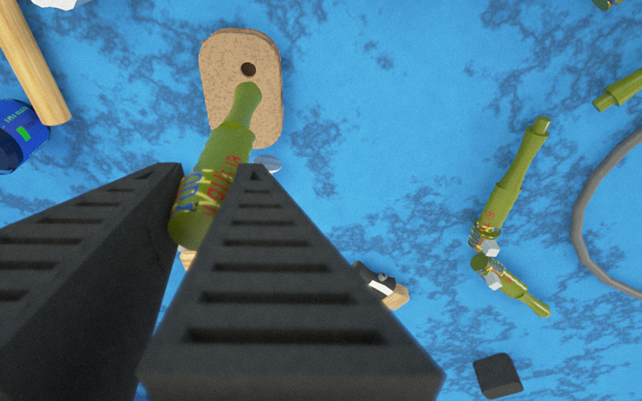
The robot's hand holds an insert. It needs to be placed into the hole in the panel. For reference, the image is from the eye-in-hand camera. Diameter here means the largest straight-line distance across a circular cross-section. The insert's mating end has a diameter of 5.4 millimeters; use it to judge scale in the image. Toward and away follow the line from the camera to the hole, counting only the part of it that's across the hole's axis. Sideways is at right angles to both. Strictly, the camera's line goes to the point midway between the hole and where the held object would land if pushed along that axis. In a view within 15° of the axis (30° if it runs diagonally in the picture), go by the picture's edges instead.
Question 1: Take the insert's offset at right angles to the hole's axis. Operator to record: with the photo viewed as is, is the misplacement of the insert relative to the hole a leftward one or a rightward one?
Rightward

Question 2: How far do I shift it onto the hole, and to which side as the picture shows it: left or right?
3.2 mm to the left
